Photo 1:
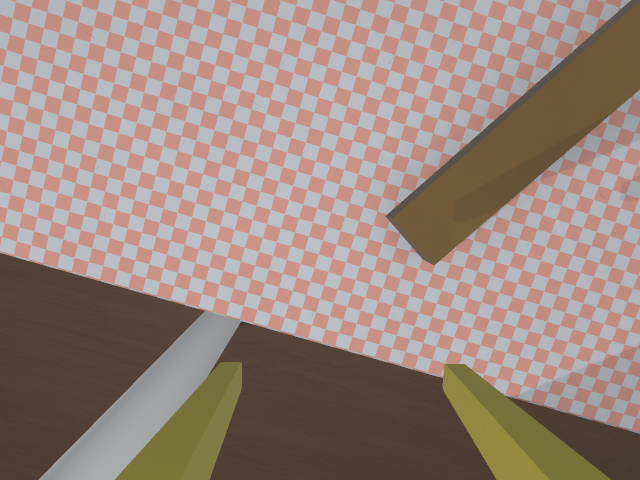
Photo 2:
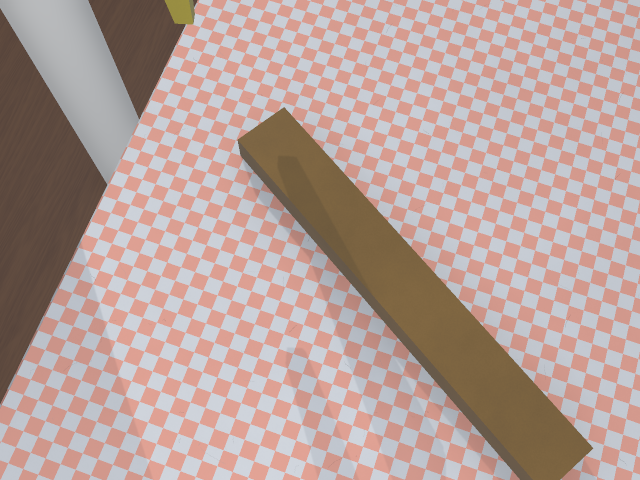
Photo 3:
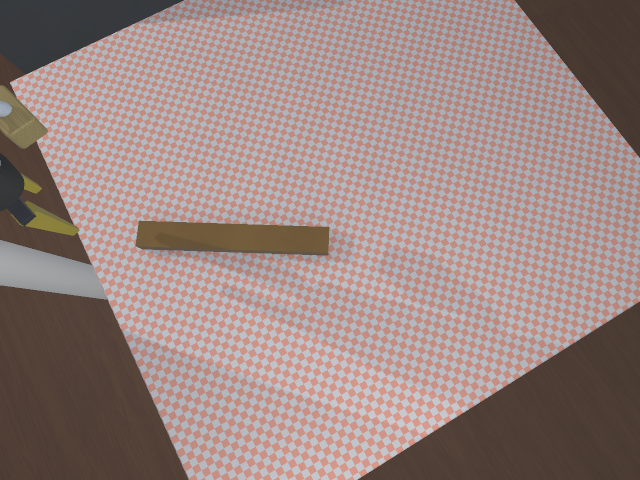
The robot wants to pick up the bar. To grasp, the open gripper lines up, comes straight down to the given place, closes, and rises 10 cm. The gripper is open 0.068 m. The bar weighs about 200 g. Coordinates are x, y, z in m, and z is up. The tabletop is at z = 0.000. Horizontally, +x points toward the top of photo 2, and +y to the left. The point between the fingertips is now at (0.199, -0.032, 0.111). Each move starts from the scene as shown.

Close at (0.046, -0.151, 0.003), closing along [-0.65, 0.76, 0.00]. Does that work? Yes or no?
Yes

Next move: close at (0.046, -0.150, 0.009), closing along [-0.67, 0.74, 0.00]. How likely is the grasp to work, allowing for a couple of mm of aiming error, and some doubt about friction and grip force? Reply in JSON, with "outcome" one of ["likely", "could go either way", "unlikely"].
{"outcome": "likely"}

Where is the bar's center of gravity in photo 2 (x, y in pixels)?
(400, 288)

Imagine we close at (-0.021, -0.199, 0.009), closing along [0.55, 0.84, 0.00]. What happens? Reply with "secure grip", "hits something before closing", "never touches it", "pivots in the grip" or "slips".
hits something before closing

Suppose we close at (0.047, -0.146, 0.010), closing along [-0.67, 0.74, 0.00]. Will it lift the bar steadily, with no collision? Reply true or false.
true

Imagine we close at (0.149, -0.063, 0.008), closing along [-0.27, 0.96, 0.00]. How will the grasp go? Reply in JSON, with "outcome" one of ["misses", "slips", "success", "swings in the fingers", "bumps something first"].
{"outcome": "slips"}

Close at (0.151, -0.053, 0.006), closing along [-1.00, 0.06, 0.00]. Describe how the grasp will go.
A finger catches its edge, and pushes it aside.

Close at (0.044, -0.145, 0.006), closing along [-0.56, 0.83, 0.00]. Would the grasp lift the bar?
Yes

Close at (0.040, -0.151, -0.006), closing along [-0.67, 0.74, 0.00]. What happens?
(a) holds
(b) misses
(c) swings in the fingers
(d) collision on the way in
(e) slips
d

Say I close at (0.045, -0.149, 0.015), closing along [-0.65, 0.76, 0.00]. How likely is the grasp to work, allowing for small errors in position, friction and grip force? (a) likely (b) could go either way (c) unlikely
a

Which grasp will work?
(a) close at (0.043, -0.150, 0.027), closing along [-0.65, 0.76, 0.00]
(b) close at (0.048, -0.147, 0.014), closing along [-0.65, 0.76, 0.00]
(b)
